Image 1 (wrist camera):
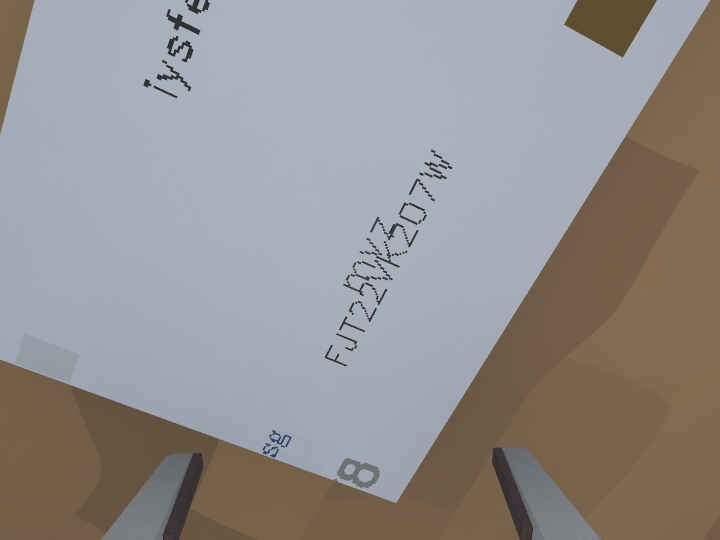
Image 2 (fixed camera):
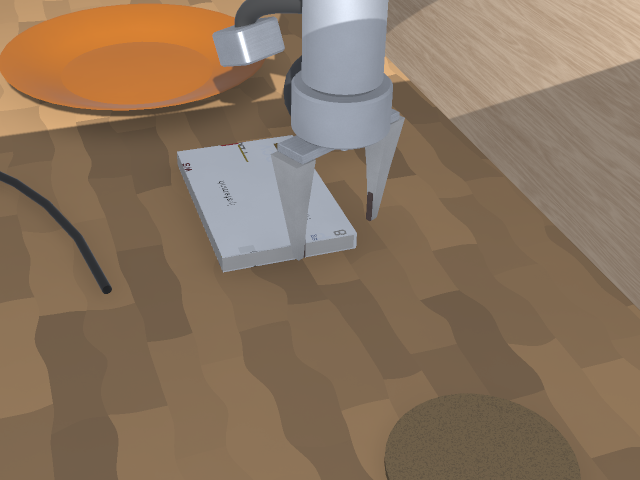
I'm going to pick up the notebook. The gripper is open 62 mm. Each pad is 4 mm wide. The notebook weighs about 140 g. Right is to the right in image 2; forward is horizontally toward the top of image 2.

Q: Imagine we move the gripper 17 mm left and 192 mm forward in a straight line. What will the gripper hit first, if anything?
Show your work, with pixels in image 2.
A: Path of the gripper's tip: (336, 237) to (312, 108)
Height above the table: 9 mm to 9 mm
After 9 mm, a finger hits the notebook at (299, 242).
Answer: The notebook
